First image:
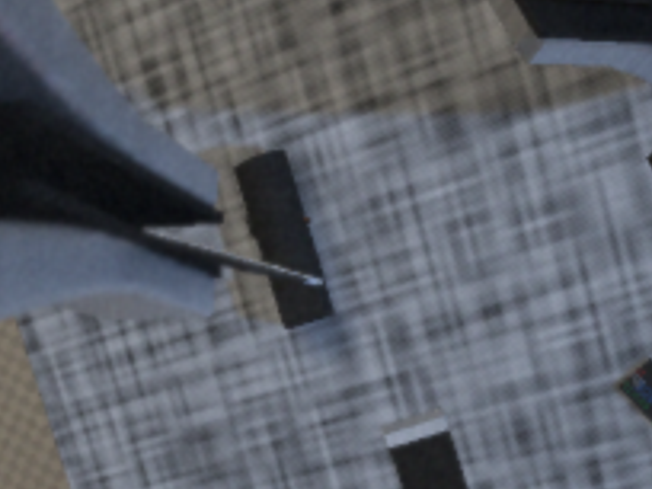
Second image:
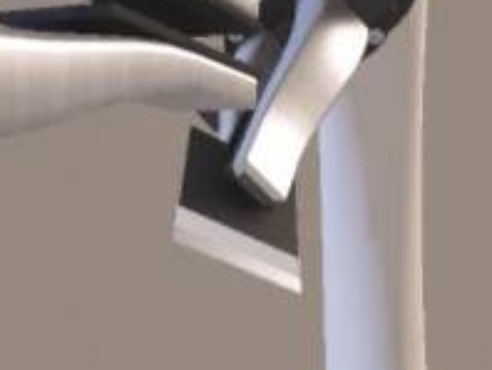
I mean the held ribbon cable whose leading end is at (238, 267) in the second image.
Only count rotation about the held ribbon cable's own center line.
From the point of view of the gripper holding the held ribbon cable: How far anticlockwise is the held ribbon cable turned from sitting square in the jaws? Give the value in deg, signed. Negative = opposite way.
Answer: -16
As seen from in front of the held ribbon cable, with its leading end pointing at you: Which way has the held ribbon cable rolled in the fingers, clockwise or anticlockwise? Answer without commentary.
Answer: Anticlockwise
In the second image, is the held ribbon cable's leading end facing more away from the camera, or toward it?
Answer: Toward
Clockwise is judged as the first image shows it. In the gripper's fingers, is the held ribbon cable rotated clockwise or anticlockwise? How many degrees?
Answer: Clockwise, 16°
